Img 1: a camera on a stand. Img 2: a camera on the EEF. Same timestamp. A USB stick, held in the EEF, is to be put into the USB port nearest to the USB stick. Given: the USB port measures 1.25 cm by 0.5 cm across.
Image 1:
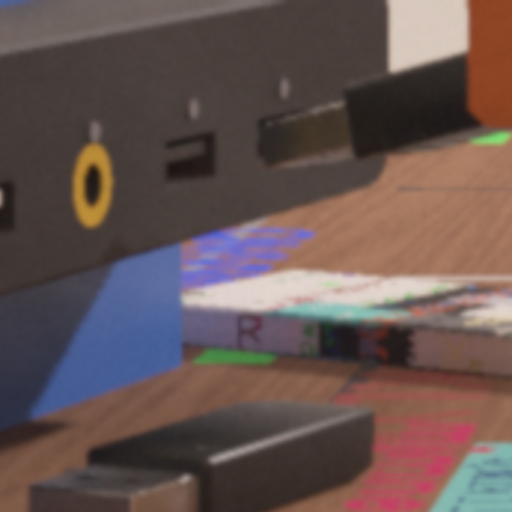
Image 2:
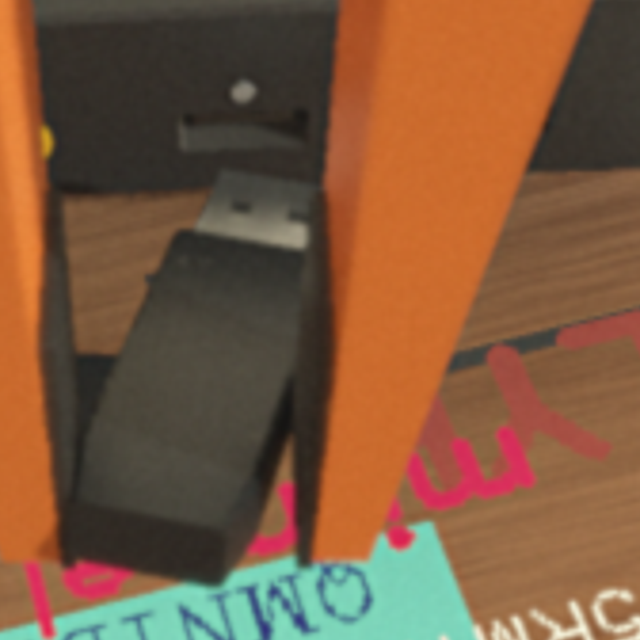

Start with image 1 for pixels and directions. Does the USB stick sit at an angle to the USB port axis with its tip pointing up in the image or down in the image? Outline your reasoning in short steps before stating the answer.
Tip at (295, 144)
20 mm back along its center line: (450, 102)
If it were straight, that would be at (478, 146)
The difference has a component of 44.1 px up in the image
At about 10.11 px/mm, that's 44.1 / 10.11 = 4.4 mm
Its tail end leans asin(4.4 / 20) = 13° that way, so its tip points down in the image
Answer: down

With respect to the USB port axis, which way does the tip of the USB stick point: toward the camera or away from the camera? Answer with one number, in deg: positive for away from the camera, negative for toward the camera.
15

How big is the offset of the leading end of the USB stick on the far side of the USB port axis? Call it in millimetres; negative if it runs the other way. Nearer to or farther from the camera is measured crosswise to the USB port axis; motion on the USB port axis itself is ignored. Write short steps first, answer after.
Image 1: tip at (295, 144), USB port at (190, 160)
Image 2: tip at (281, 198), USB port at (244, 130)
Let g be the gap along the axis, d the offset away from image 1's camera, and s the offset downward in image 1
s ≈ -1.8 mm
In image 1 it looks 10.7 mm out along the axis: 0.9 g + 0.43 d = 10.7
In image 2 it looks 3.3 mm across the axis (right is positive): 1.0 d - 0.09 s = 3.3
Solving: g = 10.4 mm, d = 3.1 mm
Answer: 3.1

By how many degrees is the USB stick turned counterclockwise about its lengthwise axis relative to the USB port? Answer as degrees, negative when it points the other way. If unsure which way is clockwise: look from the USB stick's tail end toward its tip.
-4

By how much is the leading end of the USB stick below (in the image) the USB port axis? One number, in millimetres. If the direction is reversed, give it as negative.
-1.8

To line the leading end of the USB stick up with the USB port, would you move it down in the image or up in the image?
down
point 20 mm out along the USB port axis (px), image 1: (369, 163)
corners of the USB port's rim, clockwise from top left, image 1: (164, 142), (216, 129), (216, 177), (165, 190)
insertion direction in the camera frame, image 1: [-0.83, -0.12, 0.54]
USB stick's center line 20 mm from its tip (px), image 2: (231, 327)
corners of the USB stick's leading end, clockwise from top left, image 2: (219, 167), (347, 189), (343, 229), (217, 208)
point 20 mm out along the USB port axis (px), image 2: (248, 290)
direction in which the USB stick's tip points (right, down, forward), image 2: [0.25, -0.64, 0.72]
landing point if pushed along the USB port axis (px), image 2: (278, 118)
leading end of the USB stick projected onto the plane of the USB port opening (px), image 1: (204, 142)
